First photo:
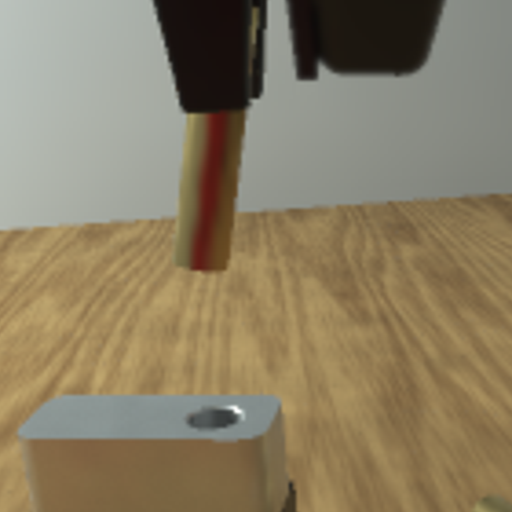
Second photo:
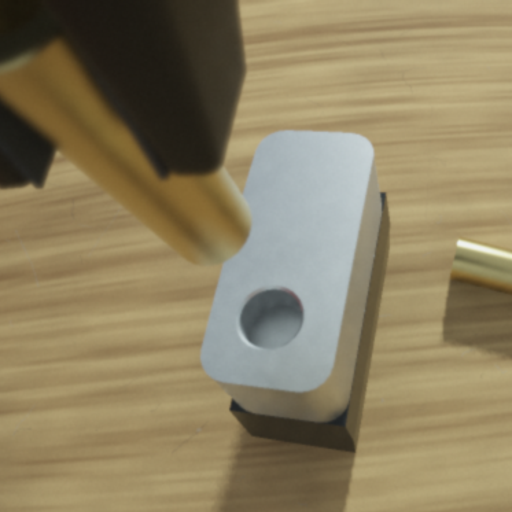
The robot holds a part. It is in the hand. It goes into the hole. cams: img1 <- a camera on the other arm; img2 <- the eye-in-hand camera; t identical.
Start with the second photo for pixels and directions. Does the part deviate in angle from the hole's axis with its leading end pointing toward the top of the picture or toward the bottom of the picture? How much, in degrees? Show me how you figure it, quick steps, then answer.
Leading end at [210, 225]
50 mm back along its center line: [90, 88]
If it were straight, that would be at [93, 23]
The difference has a component of 65.6 px toward the bottom of the picture
At about 6.19 px/mm, that's 65.6 / 6.19 = 10.6 mm
Its back end leans asin(10.6 / 50) = 12° that way, so its leading end points toward the top of the picture
Answer: 12 degrees up
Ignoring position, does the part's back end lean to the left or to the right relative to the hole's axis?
Right
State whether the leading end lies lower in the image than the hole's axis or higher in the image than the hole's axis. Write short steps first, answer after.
Leading end at [210, 225], hole at [269, 317]
Gap along the axis ≈ 45.3 mm
Pushed straight in, it lands at [269, 321]
Its miss has a component of 3.9 px toward the bottom of the picture
Scale that way ≈ 3.81 px/mm
Offset = 3.9 / 3.81 = 1.0 mm
Answer: Lower
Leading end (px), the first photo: [200, 264]
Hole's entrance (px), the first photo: [214, 417]
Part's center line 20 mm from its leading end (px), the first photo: [208, 191]
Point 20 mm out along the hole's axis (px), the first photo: [206, 352]
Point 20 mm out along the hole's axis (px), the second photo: [247, 280]
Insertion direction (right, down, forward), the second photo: [0.09, 0.32, 0.94]
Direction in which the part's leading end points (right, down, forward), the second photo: [0.05, 0.11, 0.99]
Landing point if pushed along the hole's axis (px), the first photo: [217, 417]
